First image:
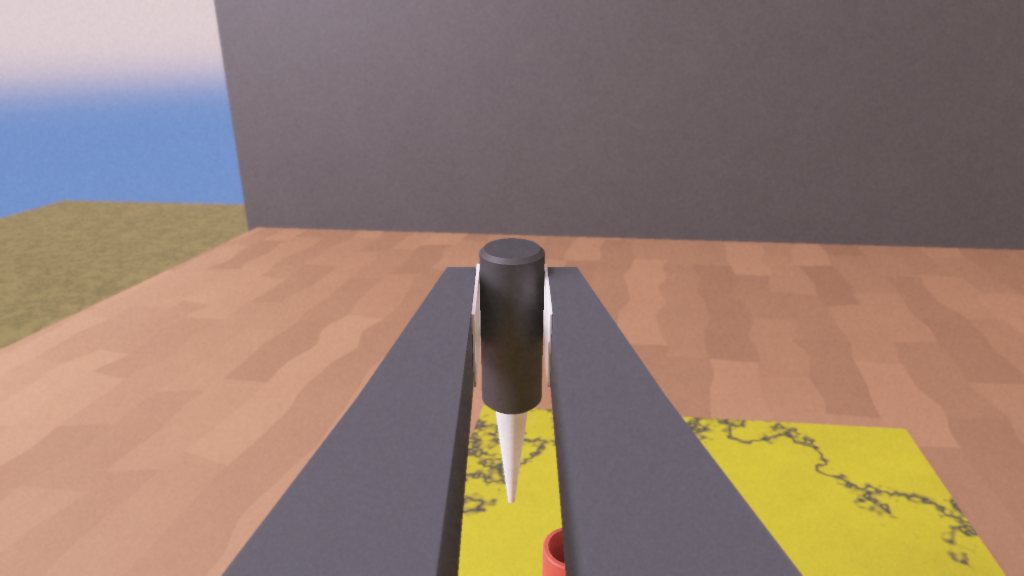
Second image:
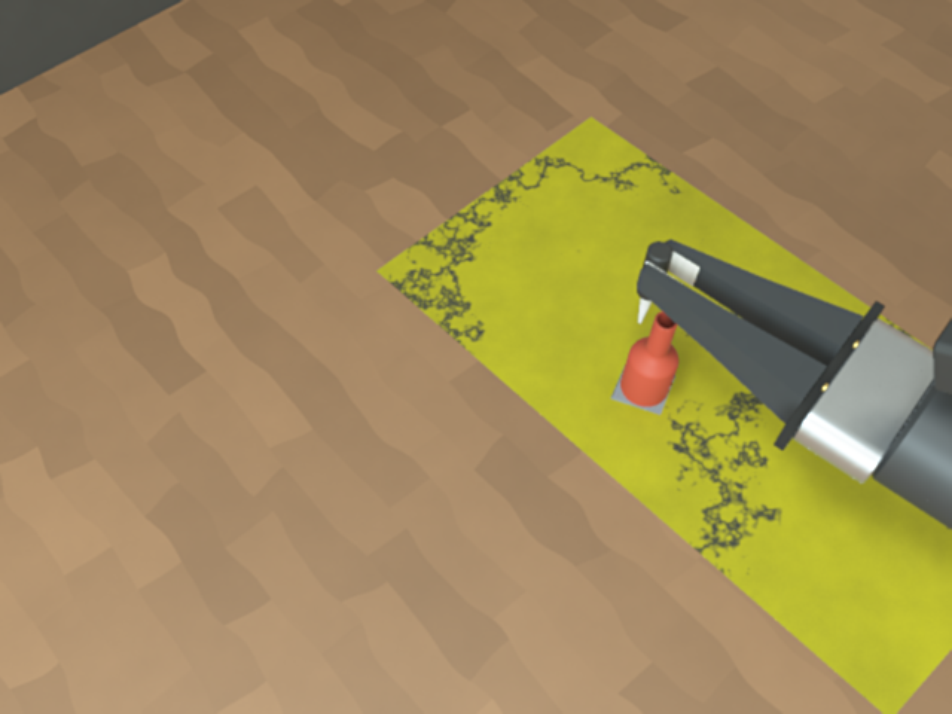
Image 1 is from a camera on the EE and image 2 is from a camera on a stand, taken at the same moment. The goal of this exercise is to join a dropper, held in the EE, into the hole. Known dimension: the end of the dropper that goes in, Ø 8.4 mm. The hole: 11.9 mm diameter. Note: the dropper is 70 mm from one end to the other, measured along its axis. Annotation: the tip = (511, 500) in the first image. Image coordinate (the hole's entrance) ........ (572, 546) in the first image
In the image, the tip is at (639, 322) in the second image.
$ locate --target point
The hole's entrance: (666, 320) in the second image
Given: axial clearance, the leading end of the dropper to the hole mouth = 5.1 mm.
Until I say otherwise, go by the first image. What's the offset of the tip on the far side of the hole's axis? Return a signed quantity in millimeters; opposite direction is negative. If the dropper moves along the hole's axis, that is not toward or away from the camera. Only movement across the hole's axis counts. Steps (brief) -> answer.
The first image: tip at (511, 500), hole at (572, 546)
The second image: tip at (639, 322), hole at (666, 320)
Let g be the gap along the axis, d the offset away from the first image's camera, and s the offset to the right in the first image
s ≈ -15.5 mm
In the first image it looks 9.9 mm out along the axis: 0.72 g + 0.7 d + 0.04 s = 9.9
In the second image it looks -14.8 mm across the axis (right is positive): -0.93 d + 0.36 s = -14.8
Solving: g = 5.0 mm, d = 9.9 mm
Final answer: 9.9
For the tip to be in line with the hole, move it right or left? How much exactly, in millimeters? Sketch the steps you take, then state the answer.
Tip at (511, 500), hole at (572, 546)
Gap along the axis ≈ 5.1 mm
Pushed straight in, it lands at (511, 516)
Its miss has a component of 61.1 px left
Scale that way ≈ 3.93 px/mm
Offset = 61.1 / 3.93 = 15.5 mm
Final answer: 15.5 mm right
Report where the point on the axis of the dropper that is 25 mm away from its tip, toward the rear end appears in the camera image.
(511, 420)
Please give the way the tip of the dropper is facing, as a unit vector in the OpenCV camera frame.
[0.00, 0.91, 0.41]
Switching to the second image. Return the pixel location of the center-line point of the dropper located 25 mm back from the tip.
(646, 297)
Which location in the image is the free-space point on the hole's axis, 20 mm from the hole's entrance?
(672, 301)
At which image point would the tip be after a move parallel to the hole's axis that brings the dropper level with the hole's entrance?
(638, 326)
